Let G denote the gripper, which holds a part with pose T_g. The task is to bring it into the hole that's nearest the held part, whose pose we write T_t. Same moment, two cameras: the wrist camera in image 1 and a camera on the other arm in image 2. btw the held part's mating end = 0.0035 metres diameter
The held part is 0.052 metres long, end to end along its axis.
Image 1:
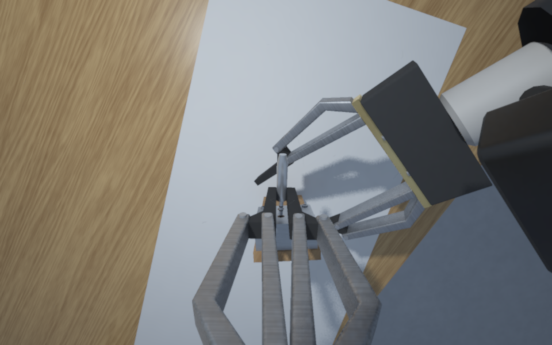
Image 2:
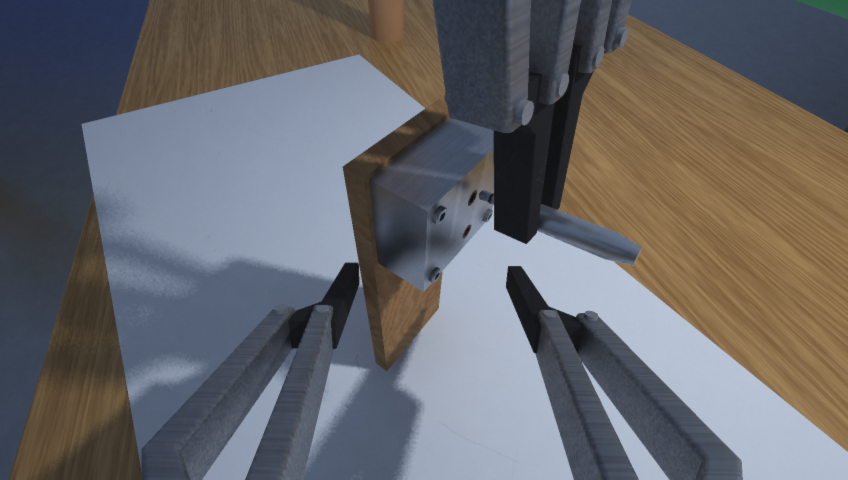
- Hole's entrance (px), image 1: (280, 216)
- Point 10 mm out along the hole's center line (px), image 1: (280, 205)
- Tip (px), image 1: (280, 214)
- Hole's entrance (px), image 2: (472, 198)
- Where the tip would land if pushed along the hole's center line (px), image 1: (280, 217)

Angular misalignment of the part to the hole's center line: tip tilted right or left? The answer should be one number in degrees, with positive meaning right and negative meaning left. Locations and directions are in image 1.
-4

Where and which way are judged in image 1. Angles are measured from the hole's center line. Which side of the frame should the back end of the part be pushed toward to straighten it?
Left
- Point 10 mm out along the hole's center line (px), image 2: (497, 210)
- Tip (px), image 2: (480, 194)
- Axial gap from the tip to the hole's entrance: 3 mm
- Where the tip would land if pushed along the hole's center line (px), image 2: (473, 190)

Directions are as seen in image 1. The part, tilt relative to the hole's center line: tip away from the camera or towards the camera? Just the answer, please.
Away

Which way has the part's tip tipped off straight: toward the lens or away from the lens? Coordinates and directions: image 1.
Away from the lens, by 9°.
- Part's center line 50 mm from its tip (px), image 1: (282, 156)
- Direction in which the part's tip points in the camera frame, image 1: [-0.02, 0.93, 0.35]
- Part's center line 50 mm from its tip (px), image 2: (631, 254)

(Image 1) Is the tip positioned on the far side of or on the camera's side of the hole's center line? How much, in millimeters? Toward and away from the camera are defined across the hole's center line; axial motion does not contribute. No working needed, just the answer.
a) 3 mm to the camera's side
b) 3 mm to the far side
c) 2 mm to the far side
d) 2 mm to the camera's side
a

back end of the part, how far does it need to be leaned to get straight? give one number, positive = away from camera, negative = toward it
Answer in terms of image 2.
+10°
